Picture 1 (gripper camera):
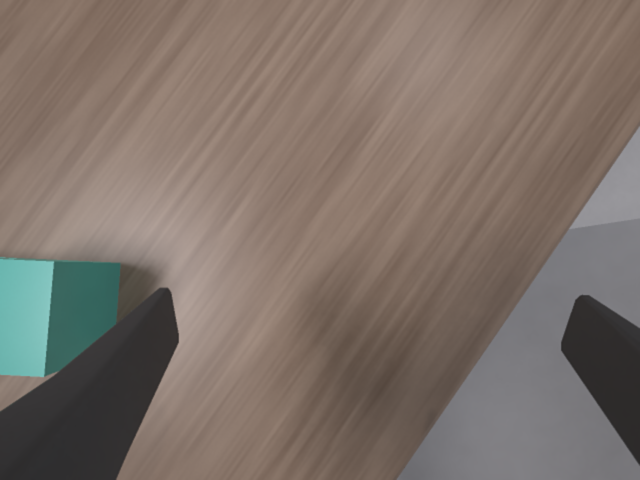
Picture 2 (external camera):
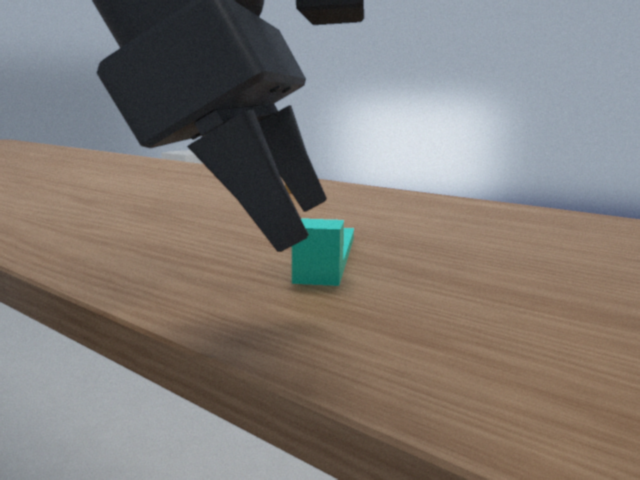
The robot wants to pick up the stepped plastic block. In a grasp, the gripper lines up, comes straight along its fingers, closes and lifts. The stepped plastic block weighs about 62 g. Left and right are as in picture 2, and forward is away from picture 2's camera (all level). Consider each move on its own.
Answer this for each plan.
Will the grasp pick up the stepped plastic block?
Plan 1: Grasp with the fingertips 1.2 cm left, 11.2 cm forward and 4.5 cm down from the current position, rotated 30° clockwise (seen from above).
No.
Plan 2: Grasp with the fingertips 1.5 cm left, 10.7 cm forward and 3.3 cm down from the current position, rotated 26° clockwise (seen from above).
No.
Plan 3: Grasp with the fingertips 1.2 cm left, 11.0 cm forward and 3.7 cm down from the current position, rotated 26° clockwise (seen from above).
No.
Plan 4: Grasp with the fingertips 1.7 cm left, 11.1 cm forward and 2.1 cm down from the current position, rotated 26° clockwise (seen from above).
No.
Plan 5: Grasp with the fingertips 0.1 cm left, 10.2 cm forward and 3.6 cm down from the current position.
Yes.
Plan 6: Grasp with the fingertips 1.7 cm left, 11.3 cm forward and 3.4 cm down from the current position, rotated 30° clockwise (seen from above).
No.
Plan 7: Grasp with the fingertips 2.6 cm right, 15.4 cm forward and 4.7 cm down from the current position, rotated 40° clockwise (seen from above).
No.
